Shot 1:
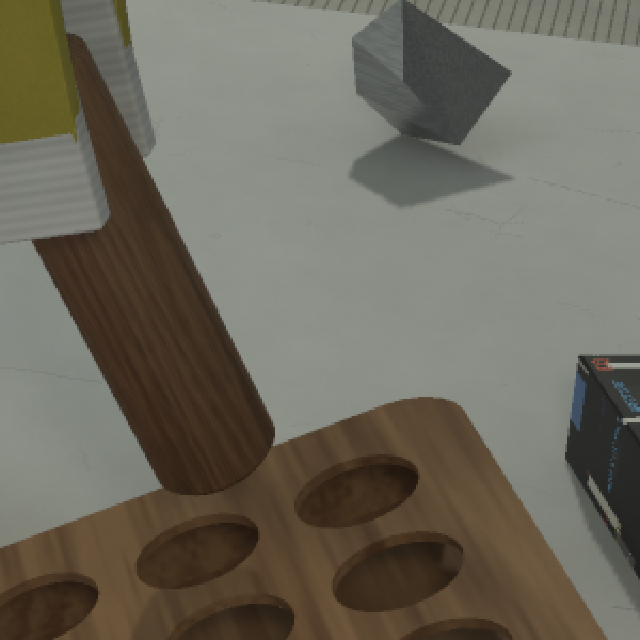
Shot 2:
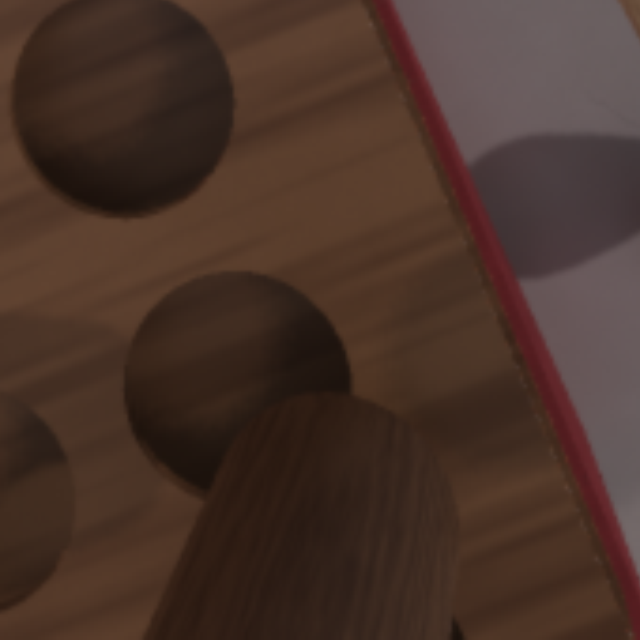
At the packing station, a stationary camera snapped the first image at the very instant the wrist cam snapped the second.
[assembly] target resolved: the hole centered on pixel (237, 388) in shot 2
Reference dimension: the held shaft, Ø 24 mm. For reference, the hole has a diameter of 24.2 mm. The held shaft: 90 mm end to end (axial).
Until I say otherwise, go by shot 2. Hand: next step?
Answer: Swing the held shaft's tail end 7° to the right and 4° further from the camera, pivoting on its tip. Move the held shaft 10.6 mm to the left and 5.9 mm nearer to the camera. Then slide it straight in.
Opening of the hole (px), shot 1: (196,550)
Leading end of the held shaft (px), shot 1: (219,458)
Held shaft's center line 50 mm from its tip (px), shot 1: (111,248)
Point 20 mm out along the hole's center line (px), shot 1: (163,461)
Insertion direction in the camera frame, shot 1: [0.30, 0.85, 0.43]
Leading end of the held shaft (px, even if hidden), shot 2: (336,515)
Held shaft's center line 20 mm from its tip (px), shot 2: (310,612)
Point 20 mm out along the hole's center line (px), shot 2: (227,479)
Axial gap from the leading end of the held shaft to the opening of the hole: 12.7 mm
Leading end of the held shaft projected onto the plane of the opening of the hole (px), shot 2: (335,454)
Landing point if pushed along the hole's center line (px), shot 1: (239,515)
